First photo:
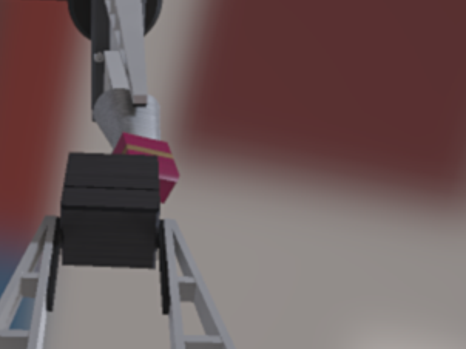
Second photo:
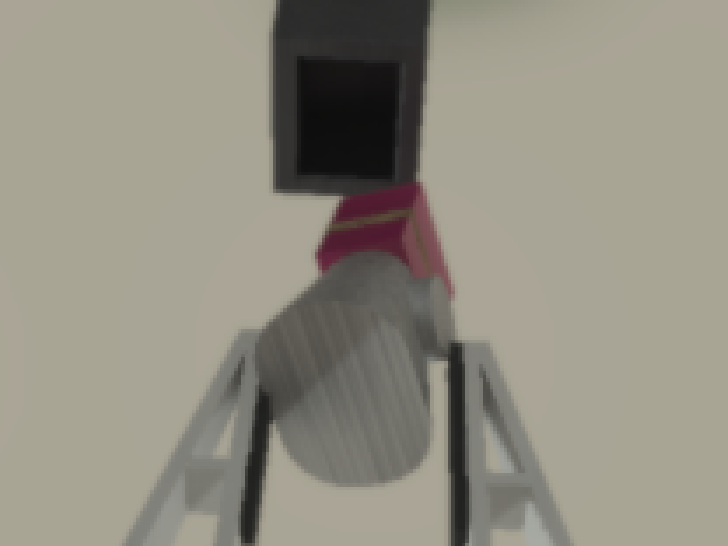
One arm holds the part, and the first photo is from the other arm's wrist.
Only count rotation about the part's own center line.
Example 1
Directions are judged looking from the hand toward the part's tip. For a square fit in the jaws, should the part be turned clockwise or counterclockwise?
clockwise
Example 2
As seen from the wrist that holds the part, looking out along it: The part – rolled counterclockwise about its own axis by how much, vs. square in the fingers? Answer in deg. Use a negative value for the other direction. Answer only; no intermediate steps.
19
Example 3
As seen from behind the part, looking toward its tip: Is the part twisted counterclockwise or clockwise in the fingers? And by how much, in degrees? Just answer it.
19 degrees counterclockwise
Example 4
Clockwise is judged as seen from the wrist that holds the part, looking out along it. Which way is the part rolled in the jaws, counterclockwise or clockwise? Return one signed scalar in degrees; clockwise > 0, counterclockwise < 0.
-19
